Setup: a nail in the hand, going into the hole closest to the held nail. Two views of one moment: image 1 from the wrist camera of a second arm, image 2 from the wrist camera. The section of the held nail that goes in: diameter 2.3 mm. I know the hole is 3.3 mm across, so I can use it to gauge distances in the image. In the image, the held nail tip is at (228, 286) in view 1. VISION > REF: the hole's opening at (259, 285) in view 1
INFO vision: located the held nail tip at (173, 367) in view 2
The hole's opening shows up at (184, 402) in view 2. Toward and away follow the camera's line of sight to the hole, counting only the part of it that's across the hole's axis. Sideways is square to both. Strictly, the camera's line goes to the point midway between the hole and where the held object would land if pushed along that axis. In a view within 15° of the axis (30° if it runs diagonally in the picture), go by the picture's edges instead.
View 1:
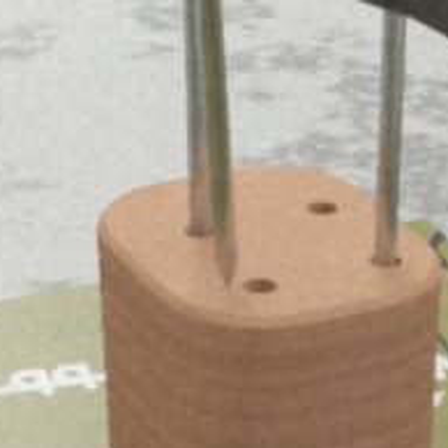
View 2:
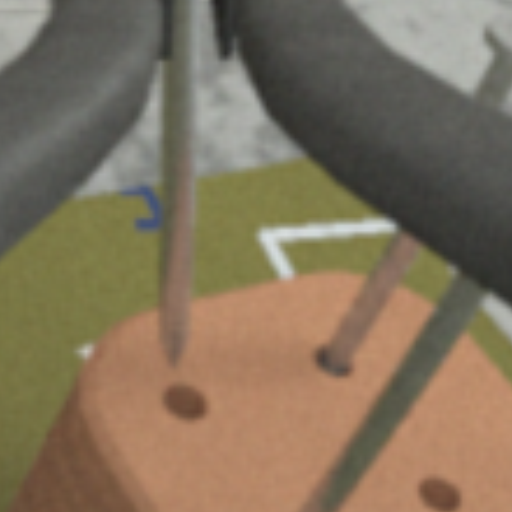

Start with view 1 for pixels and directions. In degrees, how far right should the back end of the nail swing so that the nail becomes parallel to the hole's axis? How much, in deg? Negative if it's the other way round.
+2
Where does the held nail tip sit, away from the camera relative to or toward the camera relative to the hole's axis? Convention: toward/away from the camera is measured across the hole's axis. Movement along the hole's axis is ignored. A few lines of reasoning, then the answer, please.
View 1: lower end at (228, 286), hole at (259, 285)
View 2: lower end at (173, 367), hole at (184, 402)
Let g be the gap along the axis, d the offset away from view 1's camera, and s the offset to the right in view 1
s ≈ -3.0 mm
In view 1 it looks -0.1 mm out along the axis: 0.91 g + 0.43 d = -0.1
In view 2 it looks -2.0 mm across the axis (right is positive): 0.88 d + 0.47 s = -2.0
Solving: g = 0.2 mm, d = -0.7 mm
Answer: Toward
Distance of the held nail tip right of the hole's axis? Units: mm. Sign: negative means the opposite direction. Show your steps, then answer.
Lower end at (228, 286), hole at (259, 285)
Gap along the axis ≈ 0.2 mm
Pushed straight in, it lands at (228, 288)
Its miss has a component of 31.6 px left
Scale that way ≈ 10.4 px/mm
Offset = 31.6 / 10.4 = 3.0 mm
Answer: -3.0
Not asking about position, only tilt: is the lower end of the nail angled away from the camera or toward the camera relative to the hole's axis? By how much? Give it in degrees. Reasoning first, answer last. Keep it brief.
If it were straight, the nail would be seen about 65° from end-on
It's seen about 46° from end-on
Its back end leans 65 - 46 = 19° toward the camera, so its lower end points away from the camera
Answer: Away, 19°
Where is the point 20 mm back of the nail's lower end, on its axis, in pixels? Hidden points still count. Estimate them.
(216, 115)
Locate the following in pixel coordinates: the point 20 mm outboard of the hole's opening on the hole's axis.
(259, 77)
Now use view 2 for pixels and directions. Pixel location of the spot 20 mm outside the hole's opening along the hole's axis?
(294, 206)
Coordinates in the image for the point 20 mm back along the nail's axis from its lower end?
(178, 159)
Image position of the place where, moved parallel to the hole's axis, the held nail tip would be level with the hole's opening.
(172, 369)
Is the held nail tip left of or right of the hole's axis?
Left
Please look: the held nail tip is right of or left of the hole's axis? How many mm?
Left, 1.9 mm
